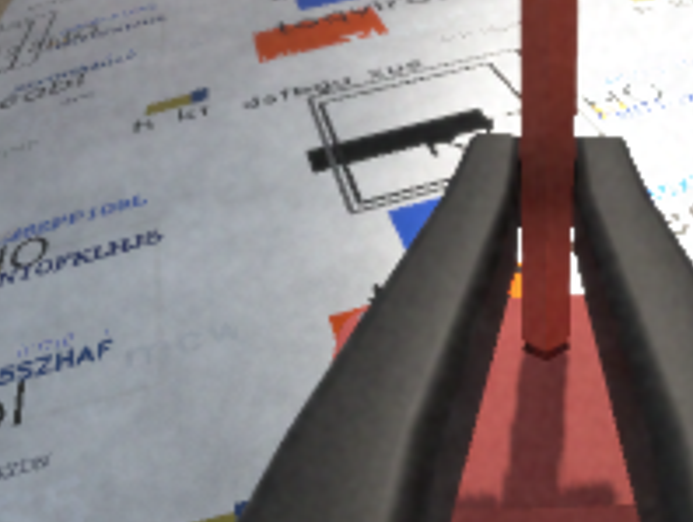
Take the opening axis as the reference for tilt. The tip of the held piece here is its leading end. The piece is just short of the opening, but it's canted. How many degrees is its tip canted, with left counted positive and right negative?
+4°

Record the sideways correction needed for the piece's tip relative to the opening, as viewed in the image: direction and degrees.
Right, 4°
